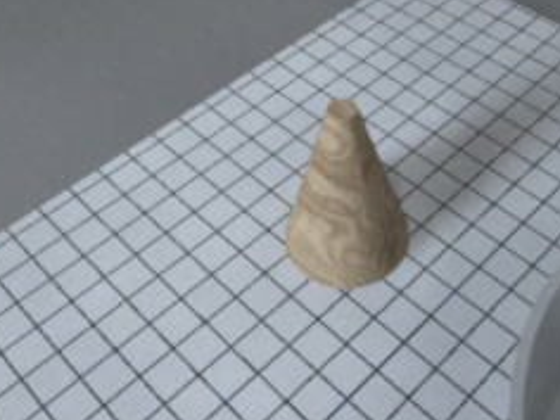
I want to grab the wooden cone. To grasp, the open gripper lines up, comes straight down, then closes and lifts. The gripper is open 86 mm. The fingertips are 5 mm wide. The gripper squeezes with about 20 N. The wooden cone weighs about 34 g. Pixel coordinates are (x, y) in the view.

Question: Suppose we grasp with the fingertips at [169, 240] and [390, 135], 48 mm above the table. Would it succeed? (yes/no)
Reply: yes
